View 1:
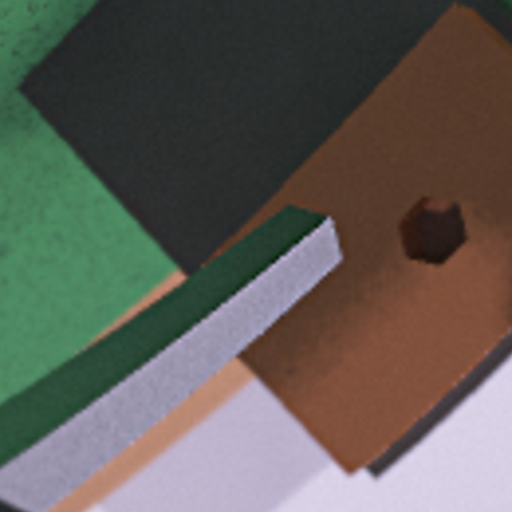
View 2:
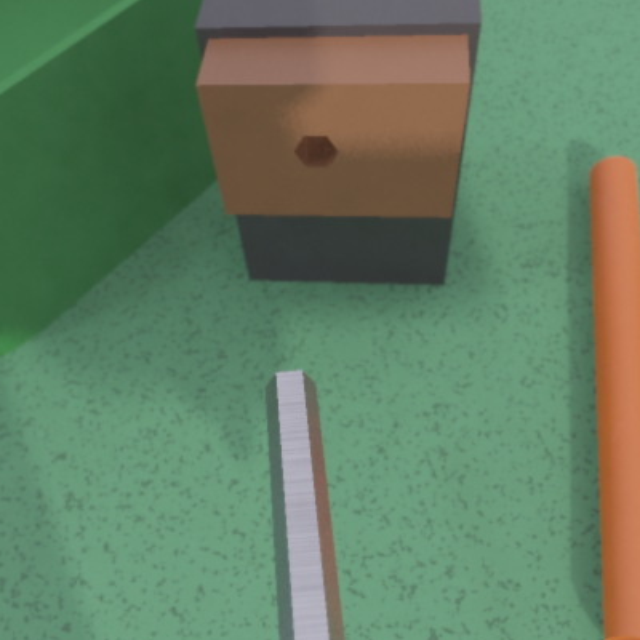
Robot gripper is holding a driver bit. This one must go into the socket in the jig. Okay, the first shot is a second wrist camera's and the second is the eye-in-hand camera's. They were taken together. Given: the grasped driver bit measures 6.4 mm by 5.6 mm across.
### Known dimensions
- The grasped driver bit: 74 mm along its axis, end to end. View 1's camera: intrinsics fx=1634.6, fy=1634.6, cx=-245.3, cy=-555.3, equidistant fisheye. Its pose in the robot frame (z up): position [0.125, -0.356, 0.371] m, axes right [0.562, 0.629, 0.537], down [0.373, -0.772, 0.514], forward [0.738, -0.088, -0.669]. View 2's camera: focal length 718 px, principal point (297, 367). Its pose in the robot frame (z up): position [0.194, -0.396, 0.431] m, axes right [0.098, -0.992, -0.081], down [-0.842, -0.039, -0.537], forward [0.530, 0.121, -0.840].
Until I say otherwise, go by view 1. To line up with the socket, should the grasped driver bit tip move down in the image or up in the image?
down
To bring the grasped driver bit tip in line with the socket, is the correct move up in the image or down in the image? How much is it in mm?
down, 1.5 mm
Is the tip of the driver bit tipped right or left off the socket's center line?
right
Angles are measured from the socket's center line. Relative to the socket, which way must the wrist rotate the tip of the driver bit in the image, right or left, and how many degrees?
Left, 4 degrees
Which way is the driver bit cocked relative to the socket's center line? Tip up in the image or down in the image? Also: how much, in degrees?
up, 12°
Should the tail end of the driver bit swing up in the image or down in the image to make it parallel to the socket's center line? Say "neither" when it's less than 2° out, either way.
up
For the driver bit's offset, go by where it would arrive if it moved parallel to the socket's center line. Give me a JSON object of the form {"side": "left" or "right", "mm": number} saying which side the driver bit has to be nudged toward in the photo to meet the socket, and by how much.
{"side": "right", "mm": 1.2}
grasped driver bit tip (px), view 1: (301, 245)
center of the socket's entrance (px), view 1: (432, 231)
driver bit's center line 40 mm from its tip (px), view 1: (38, 448)
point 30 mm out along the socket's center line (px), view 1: (355, 253)
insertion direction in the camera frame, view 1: [0.56, 0.37, 0.74]
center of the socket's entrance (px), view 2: (316, 152)
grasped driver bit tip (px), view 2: (290, 383)
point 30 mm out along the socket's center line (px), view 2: (297, 307)
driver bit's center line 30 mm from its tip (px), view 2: (310, 617)
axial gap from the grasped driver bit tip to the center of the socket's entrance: 40.6 mm
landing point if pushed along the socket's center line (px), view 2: (317, 161)
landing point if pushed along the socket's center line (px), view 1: (418, 217)
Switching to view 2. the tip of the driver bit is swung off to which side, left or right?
left
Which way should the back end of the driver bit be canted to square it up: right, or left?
It should be canted left.
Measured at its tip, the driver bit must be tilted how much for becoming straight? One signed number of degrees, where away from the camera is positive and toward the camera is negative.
-8°
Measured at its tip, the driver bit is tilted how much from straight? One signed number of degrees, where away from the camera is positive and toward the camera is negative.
+8°
